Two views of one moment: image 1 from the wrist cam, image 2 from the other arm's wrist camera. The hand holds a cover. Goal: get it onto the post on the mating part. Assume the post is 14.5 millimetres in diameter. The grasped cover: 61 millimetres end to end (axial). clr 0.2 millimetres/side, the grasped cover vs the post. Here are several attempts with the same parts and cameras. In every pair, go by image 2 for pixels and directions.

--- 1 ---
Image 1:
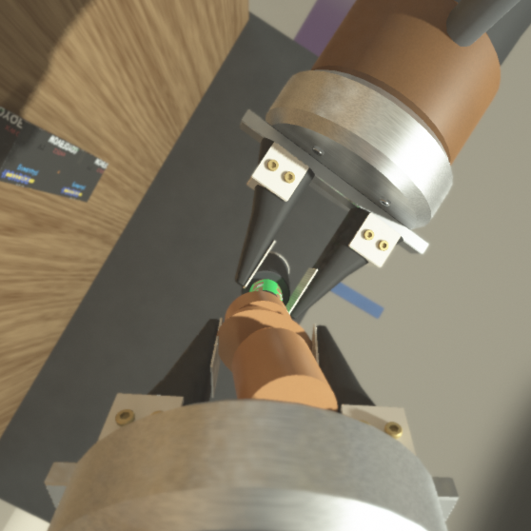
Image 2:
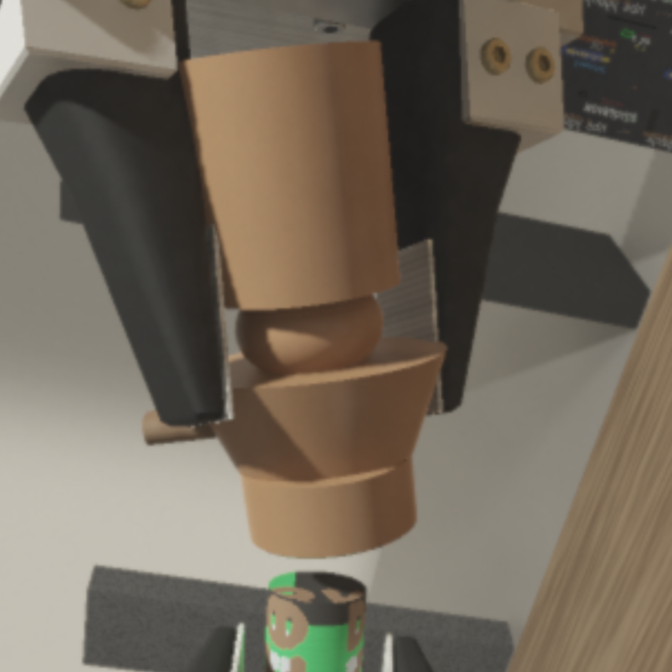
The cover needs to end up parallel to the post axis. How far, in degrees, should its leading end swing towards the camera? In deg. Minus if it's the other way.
6

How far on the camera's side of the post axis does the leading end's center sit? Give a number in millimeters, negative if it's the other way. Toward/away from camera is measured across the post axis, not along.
-2.1

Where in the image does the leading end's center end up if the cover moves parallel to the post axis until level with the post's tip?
[330, 582]

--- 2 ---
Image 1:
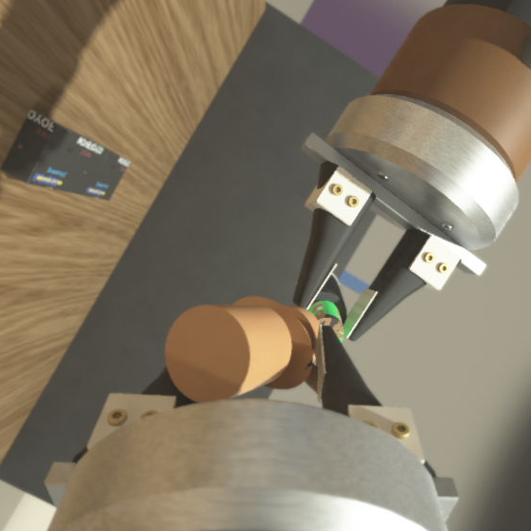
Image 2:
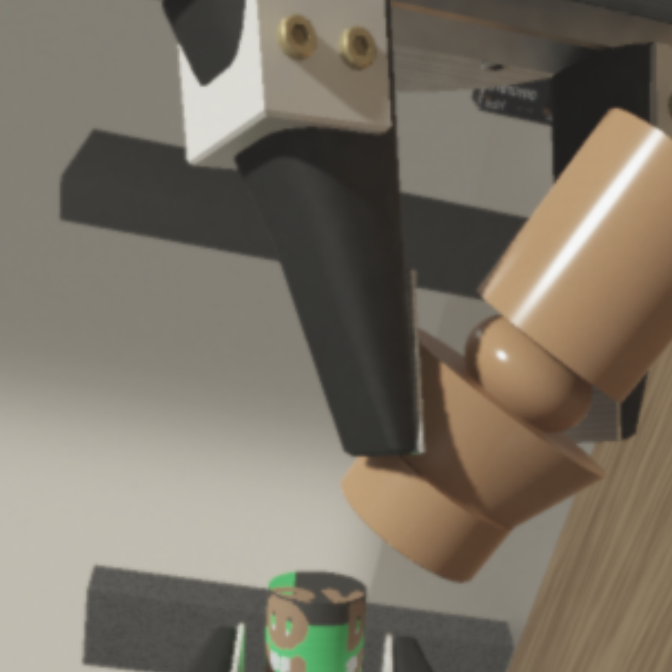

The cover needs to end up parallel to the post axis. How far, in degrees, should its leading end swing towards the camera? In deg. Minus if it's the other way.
4

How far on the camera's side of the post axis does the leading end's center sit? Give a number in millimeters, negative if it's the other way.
-6.3

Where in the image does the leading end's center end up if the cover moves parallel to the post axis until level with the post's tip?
[402, 578]

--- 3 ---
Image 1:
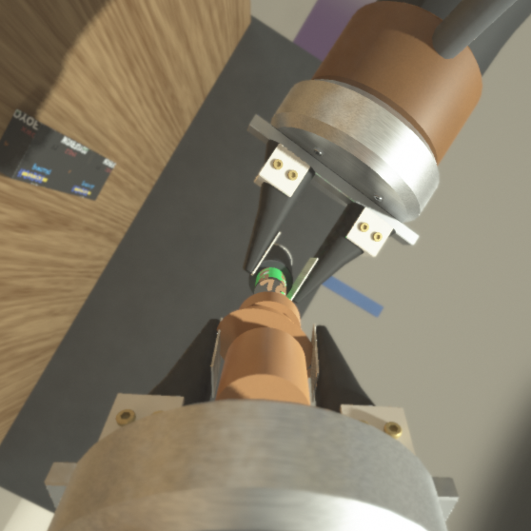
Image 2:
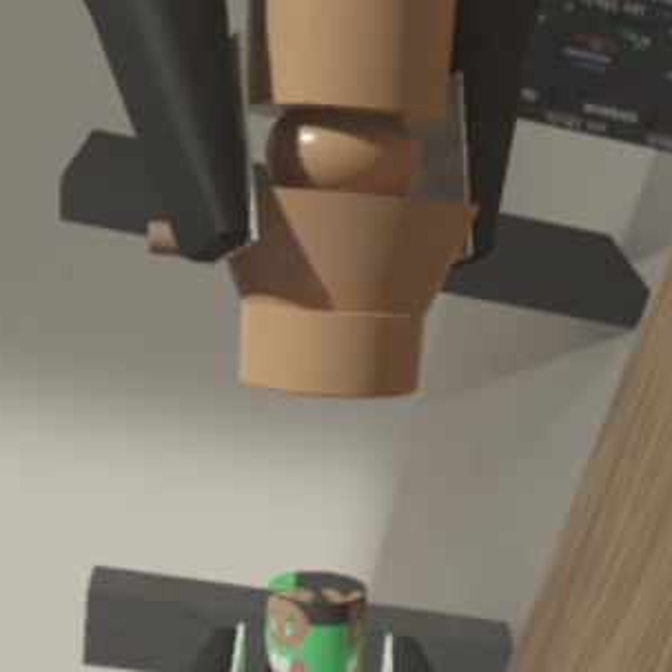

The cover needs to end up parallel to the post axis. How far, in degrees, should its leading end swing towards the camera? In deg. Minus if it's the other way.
0

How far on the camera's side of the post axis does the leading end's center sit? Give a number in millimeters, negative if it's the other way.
0.0

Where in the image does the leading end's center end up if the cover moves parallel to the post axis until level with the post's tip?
[317, 586]

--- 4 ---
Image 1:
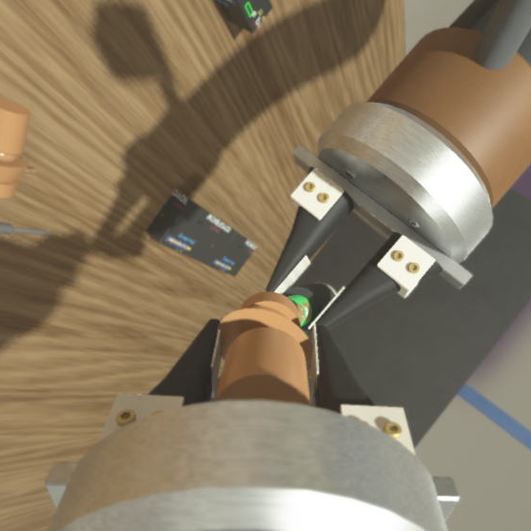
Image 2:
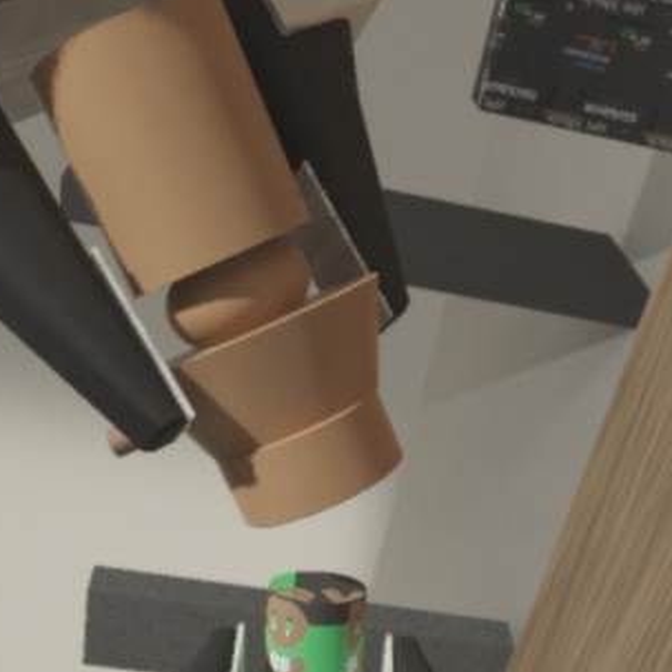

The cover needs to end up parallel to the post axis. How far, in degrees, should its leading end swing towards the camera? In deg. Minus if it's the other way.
1

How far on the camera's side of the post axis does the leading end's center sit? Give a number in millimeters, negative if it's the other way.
-0.1

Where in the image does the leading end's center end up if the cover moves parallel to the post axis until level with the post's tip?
[318, 586]
